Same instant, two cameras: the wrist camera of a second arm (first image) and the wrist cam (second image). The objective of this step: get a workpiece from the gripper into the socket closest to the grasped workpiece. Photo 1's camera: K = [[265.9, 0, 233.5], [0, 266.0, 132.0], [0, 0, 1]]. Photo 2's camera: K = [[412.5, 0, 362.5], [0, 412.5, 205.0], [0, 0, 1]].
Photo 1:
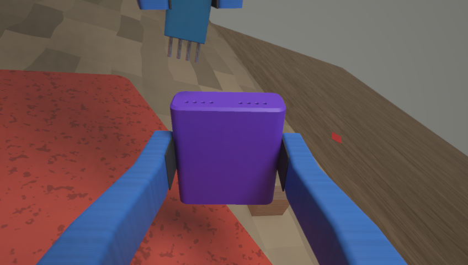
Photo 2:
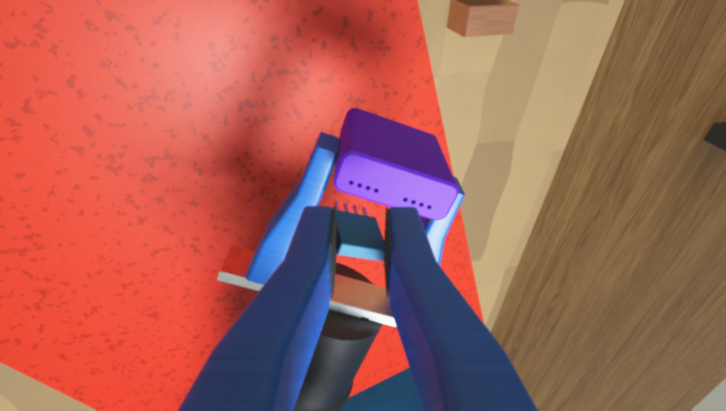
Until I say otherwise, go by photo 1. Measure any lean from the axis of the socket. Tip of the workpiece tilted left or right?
Left
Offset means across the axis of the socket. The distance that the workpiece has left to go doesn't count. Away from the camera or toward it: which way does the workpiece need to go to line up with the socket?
toward
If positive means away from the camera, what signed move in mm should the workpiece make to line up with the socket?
-1 mm
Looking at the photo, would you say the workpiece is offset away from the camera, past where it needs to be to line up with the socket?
Yes
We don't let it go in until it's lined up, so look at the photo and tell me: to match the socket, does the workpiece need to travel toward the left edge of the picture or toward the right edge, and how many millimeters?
Toward the right edge, 5 mm
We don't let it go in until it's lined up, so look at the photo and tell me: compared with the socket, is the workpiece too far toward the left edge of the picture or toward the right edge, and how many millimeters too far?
Toward the left edge, 5 mm
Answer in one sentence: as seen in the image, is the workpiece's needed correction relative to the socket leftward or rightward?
Its needed correction is rightward.
